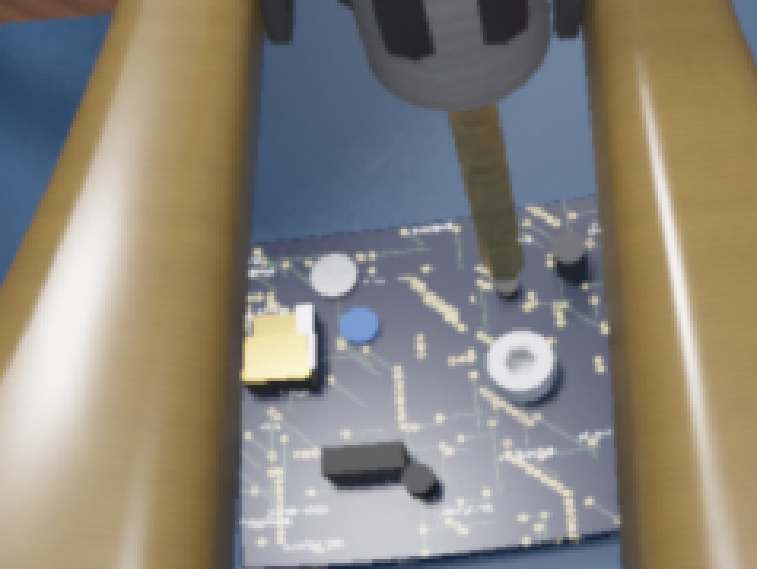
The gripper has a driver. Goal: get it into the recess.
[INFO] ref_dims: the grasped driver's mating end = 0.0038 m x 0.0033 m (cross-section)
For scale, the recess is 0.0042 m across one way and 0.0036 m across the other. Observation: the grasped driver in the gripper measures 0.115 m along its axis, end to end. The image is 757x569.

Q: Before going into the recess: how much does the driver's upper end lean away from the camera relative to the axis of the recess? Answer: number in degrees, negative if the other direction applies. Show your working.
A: If it were straight, the driver would be seen about 24° from end-on
It's seen about 25° from end-on
Its upper end leans 25 - 24 = 1° farther from the camera, so its leading end points closer to the camera
So: 1

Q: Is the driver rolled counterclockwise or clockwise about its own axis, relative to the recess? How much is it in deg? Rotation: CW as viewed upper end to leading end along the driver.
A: Can't tell exactly from this view: probably between 29 degrees clockwise and 1 degree clockwise. I'd look again from closer, or from another side.

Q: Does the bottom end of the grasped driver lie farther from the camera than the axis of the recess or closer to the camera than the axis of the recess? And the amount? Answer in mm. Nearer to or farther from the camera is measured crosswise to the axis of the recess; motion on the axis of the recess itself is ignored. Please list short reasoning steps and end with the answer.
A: Leading end at [504, 266], recess at [520, 360]
Gap along the axis ≈ 49.0 mm
Pushed straight in, it lands at [541, 411]
Its miss has a component of 55.4 px closer to the camera
Scale that way ≈ 6.94 px/mm
Offset = 55.4 / 6.94 = 8.0 mm
So: 8.0 mm closer
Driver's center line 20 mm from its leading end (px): [484, 167]
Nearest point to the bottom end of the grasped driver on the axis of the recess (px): [476, 199]
